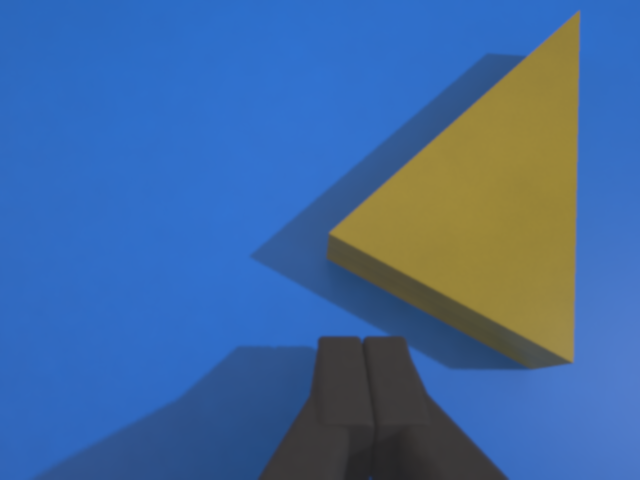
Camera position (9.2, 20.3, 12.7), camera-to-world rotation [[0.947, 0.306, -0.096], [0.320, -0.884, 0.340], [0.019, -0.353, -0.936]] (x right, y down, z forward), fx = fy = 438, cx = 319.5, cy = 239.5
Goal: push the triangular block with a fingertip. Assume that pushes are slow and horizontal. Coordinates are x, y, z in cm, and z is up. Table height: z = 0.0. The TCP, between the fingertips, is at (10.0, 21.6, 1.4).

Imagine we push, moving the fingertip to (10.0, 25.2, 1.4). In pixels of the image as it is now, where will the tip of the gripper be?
(396, 236)

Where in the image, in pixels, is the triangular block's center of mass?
(484, 198)

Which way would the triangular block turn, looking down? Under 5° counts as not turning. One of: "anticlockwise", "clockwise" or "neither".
clockwise
